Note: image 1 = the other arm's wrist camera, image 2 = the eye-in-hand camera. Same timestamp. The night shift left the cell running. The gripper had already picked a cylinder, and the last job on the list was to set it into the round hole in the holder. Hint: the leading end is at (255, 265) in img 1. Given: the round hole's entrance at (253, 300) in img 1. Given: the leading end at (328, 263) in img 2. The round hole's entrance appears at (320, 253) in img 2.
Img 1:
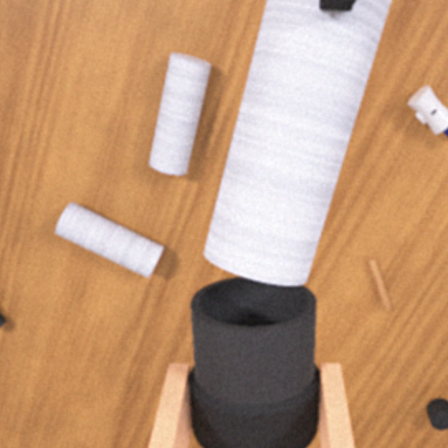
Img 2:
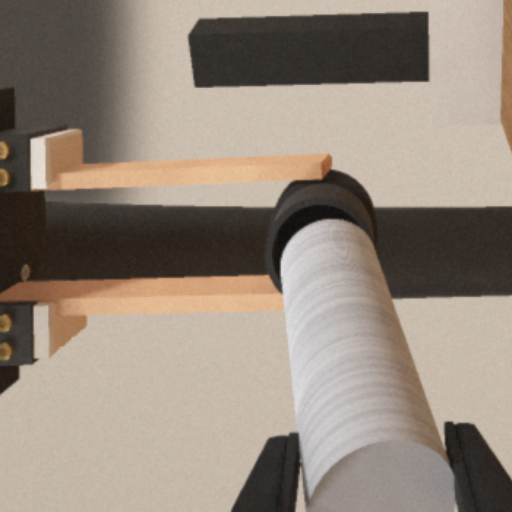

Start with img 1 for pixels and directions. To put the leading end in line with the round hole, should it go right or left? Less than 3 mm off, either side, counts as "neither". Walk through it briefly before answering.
Leading end at (255, 265), round hole at (253, 300)
Gap along the axis ≈ 7.6 mm
Pushed straight in, it lands at (256, 295)
Its miss has a component of 2.2 px right
Scale that way ≈ 4.29 px/mm
Offset = 2.2 / 4.29 = 0.5 mm
Answer: neither

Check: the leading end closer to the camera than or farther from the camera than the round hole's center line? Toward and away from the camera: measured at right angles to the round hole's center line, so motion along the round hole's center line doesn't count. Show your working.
Img 1: leading end at (255, 265), round hole at (253, 300)
Img 2: leading end at (328, 263), round hole at (320, 253)
Let g be the gap along the axis, d the offset away from img 1's camera, and s the offset to the right in img 1
s ≈ 0.5 mm
In img 1 it looks 7.9 mm out along the axis: 0.9 g + 0.43 d = 7.9
In img 2 it looks 2.5 mm across the axis (right is positive): 0.97 d + 0.23 s = 2.5
Solving: g = 7.6 mm, d = 2.5 mm
Answer: Farther

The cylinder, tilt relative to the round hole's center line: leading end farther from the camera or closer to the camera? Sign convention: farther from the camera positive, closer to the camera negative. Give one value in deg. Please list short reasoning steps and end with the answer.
If it were straight, the cylinder would be seen about 68° from end-on
It's seen about 76° from end-on
Its tail end leans 76 - 68 = 8° farther from the camera, so its leading end points closer to the camera
Answer: -8

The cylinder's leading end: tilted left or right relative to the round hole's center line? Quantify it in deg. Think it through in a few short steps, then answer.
Leading end at (255, 265)
50 mm back along its center line: (318, 38)
If it were straight, that would be at (252, 25)
The difference has a component of 67.4 px right
At about 4.98 px/mm, that's 67.4 / 4.98 = 13.5 mm
Its tail end leans asin(13.5 / 50) = 16° that way, so its leading end points left
Answer: 16° left
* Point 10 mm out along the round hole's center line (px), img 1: (253, 259)
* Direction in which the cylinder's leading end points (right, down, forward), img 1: [-0.27, 0.93, 0.25]
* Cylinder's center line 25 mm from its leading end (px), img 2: (343, 328)
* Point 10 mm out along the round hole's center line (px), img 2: (318, 265)
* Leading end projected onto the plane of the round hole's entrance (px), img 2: (329, 254)
